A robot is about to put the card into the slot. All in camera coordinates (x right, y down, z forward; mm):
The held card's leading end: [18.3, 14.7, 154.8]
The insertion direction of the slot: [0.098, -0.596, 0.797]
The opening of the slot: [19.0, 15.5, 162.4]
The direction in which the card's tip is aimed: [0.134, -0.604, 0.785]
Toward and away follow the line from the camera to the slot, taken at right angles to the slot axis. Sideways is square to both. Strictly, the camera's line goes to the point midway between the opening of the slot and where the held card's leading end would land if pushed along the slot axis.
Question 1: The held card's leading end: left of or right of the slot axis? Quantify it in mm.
0.2 mm right
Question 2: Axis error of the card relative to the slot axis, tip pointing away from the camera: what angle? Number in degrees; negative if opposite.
-0.6
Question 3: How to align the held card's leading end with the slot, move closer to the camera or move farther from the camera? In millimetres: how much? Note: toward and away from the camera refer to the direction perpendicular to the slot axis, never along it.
5.1 mm farther
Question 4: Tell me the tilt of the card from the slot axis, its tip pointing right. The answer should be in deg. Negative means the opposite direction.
+2.1
